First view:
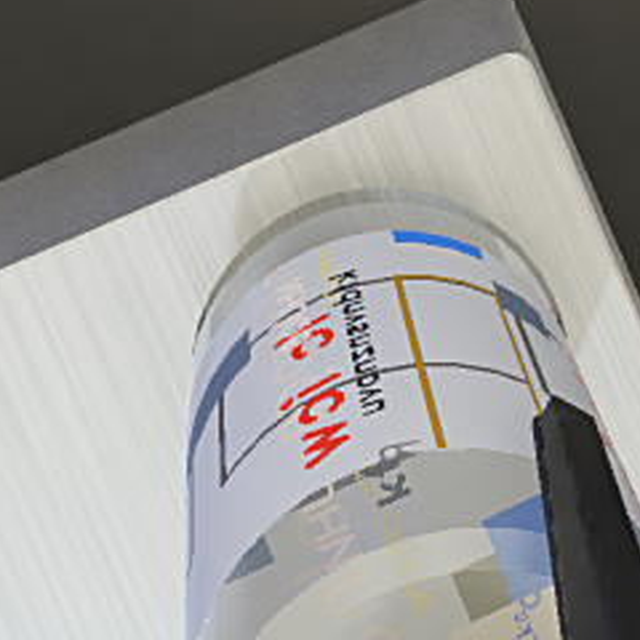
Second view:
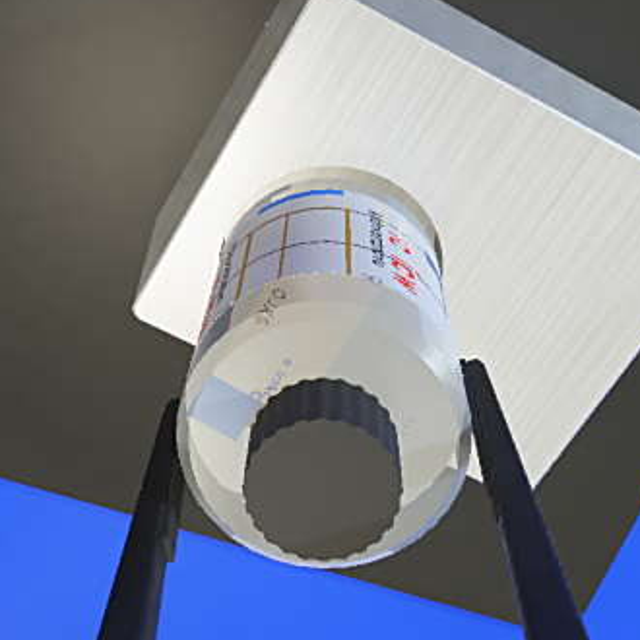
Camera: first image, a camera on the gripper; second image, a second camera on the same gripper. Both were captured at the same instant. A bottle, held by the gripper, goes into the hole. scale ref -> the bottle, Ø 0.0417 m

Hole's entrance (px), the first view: x=380, y=376
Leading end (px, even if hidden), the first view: x=376, y=376
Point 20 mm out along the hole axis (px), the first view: x=381, y=468
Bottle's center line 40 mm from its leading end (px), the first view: x=425, y=612
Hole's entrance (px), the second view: x=330, y=269
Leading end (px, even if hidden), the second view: x=328, y=280
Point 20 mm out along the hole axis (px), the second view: x=332, y=322
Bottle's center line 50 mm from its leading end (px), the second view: x=324, y=402
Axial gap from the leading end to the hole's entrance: 2.5 mm
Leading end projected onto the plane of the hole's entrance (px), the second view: x=328, y=274
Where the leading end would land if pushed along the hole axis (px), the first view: x=376, y=366
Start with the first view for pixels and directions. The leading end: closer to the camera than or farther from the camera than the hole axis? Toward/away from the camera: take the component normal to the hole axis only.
Closer
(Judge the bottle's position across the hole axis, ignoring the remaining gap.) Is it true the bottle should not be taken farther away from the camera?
No
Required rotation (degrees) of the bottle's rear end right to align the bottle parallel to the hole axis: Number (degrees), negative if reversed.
-6
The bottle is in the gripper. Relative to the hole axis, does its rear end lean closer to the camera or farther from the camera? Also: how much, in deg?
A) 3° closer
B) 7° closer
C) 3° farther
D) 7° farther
C
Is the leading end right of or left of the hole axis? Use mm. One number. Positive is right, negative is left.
-0.5
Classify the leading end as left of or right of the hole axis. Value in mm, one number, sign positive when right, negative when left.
-0.5
